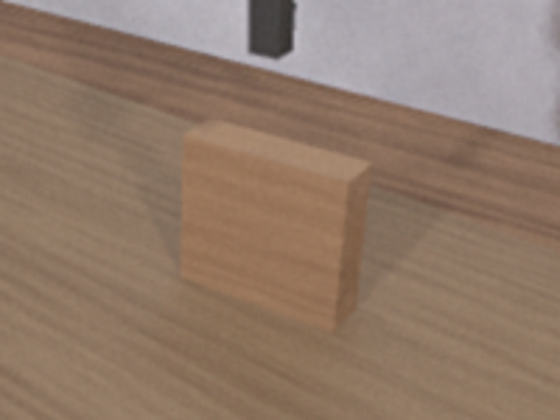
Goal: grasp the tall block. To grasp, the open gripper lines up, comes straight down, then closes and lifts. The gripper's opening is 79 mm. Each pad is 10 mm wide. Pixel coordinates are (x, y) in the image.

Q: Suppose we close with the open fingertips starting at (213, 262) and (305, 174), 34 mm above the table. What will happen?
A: It's held firmly, and lifts cleanly.
